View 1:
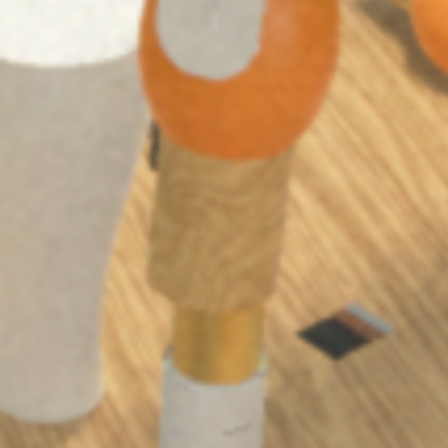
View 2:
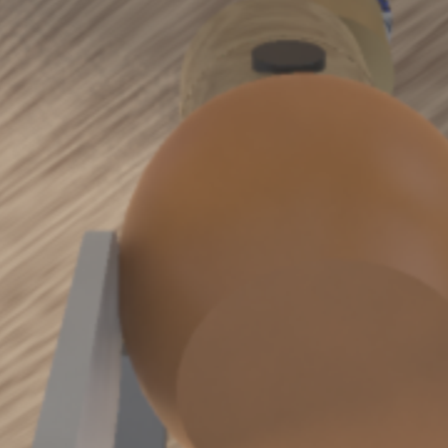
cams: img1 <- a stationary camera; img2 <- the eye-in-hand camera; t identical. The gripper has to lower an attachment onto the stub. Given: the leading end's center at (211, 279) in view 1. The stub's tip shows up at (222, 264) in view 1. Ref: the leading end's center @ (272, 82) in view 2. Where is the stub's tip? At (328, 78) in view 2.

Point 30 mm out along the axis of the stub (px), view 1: (230, 152)
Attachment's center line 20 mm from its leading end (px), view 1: (220, 201)
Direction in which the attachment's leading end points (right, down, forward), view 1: [-0.07, 0.85, 0.52]
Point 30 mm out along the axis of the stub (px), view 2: (332, 156)
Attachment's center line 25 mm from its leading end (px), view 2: (284, 148)
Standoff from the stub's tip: 1.5 mm
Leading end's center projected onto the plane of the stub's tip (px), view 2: (272, 79)
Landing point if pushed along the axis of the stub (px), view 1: (211, 285)

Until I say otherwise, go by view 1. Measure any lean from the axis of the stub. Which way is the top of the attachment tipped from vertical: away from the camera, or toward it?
away

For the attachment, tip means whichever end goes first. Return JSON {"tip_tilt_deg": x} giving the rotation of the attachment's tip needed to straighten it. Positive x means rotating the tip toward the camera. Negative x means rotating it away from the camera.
{"tip_tilt_deg": -5}

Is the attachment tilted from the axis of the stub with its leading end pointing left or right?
Left

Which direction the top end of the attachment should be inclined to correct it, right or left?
It should be inclined to the left.

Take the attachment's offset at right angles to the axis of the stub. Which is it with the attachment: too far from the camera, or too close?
Too close to the camera, 8.7 mm.
